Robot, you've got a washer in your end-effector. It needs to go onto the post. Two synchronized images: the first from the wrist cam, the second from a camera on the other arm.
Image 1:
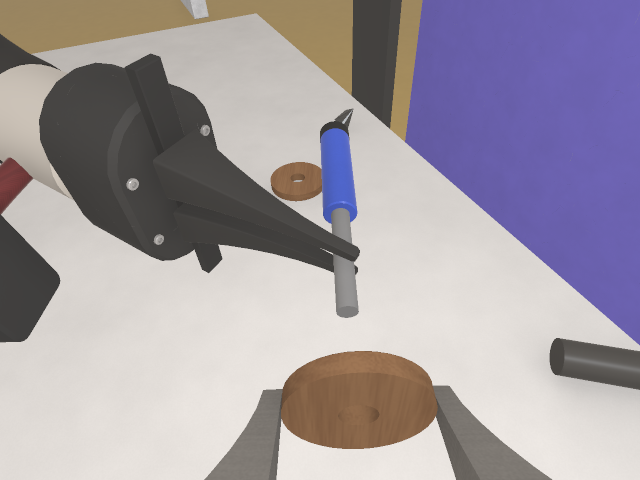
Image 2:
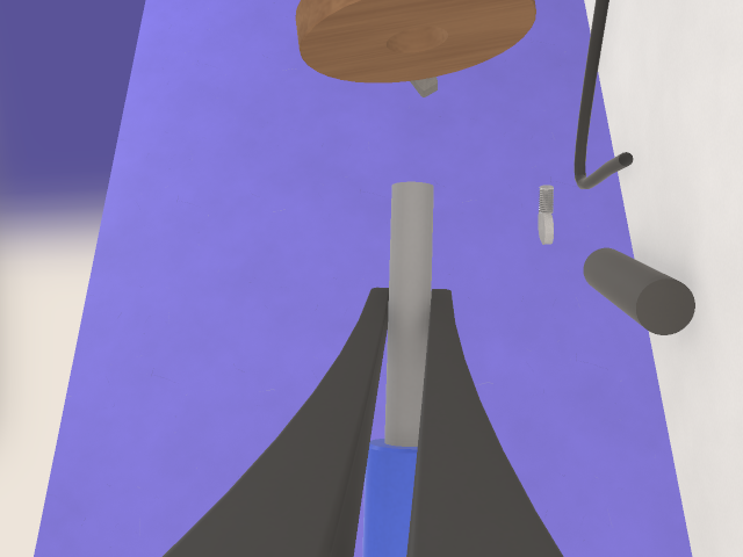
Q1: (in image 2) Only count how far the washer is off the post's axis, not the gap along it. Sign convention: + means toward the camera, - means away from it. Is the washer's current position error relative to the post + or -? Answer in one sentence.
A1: The error is -.

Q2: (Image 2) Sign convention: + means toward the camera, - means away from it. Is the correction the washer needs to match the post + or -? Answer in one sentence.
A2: The correction is +.

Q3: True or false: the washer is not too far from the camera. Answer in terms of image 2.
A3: False

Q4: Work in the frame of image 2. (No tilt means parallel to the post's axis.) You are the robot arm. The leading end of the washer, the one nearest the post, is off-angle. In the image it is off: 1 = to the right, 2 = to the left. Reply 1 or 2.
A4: 1

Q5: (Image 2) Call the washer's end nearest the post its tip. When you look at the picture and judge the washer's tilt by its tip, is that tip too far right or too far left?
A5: The tip is too far right.

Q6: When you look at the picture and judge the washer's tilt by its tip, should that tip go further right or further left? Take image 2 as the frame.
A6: The tip should go further left.
